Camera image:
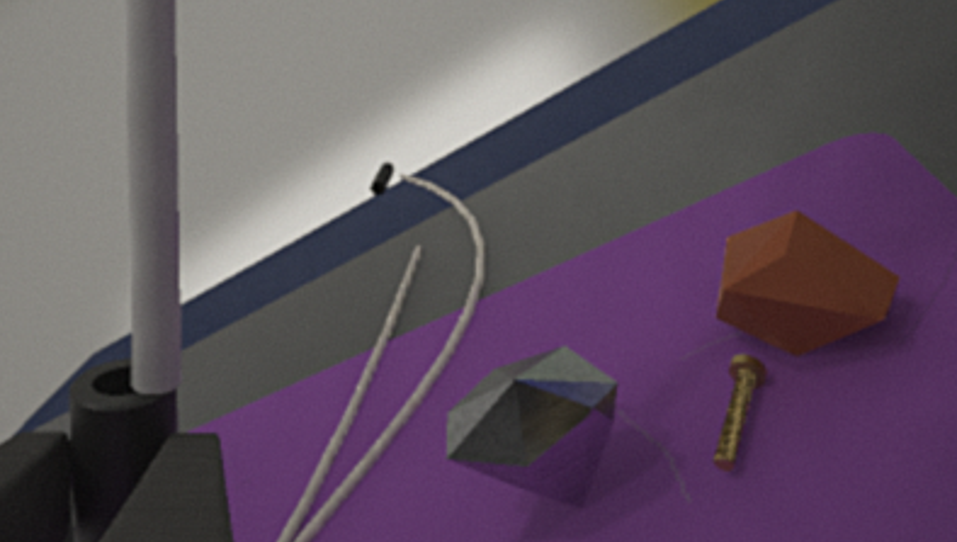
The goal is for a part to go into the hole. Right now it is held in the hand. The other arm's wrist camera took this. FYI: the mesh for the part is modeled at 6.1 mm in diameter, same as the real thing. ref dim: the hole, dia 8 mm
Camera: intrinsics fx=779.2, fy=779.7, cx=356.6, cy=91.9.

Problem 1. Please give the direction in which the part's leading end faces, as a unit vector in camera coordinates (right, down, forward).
[-0.01, 0.99, 0.12]
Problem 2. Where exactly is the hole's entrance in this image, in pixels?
[124, 380]
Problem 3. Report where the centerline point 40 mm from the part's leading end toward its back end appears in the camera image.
[151, 72]
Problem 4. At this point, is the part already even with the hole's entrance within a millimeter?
Yes
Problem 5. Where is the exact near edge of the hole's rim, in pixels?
[123, 395]
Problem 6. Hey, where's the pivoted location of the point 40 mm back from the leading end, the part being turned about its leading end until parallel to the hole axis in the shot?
[151, 72]
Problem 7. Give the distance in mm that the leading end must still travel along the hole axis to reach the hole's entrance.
0.1 mm
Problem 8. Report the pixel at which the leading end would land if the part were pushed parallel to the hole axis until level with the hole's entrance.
[157, 383]
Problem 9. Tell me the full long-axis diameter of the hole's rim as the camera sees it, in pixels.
65 px
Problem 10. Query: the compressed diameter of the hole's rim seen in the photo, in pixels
29 px
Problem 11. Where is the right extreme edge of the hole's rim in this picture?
[156, 376]
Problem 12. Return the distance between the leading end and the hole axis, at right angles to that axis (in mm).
4.6 mm
